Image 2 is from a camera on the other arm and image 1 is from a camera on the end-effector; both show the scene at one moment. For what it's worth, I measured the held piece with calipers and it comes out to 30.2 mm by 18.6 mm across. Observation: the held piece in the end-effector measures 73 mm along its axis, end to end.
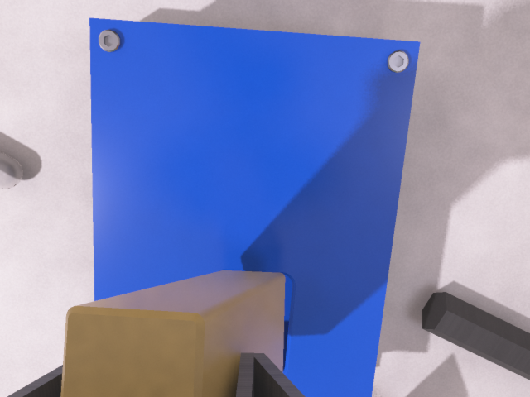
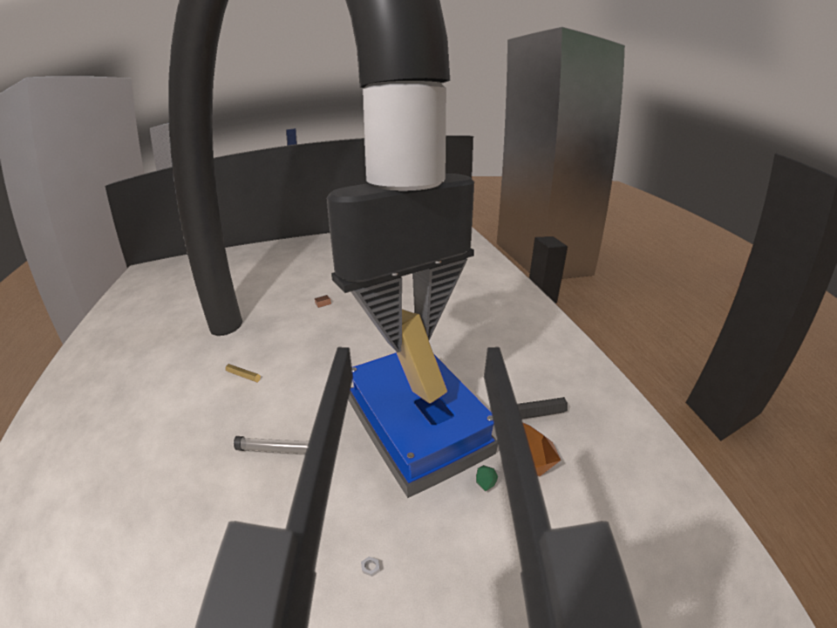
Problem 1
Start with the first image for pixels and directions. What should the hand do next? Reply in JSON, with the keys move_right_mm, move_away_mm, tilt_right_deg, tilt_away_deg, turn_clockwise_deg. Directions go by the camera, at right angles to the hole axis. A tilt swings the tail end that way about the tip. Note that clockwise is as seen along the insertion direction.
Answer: {"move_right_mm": 0.2, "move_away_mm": 7.1, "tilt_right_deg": 11, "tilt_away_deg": 18, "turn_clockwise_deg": 4}
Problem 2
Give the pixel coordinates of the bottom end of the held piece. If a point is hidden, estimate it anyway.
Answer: (250,327)
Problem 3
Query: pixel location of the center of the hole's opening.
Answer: (251,326)
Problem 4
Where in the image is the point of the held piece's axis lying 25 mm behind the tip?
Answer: (226,347)
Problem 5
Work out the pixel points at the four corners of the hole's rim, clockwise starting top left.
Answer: (216,271), (293,276), (284,378), (211,374)
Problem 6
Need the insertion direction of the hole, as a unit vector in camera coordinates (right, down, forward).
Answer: [0.00, -0.23, 0.97]
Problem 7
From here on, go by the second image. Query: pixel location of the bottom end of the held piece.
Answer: (429,391)
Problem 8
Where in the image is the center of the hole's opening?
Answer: (433,407)
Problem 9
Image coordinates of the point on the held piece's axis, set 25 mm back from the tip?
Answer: (420,367)
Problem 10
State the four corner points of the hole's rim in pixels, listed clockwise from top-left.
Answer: (412,400), (434,391), (455,415), (432,425)
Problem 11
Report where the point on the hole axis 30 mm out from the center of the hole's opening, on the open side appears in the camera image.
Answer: (434,382)
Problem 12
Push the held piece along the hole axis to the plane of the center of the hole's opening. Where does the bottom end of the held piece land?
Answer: (429,402)
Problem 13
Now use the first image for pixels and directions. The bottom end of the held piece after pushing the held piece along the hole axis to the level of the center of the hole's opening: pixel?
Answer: (252,304)
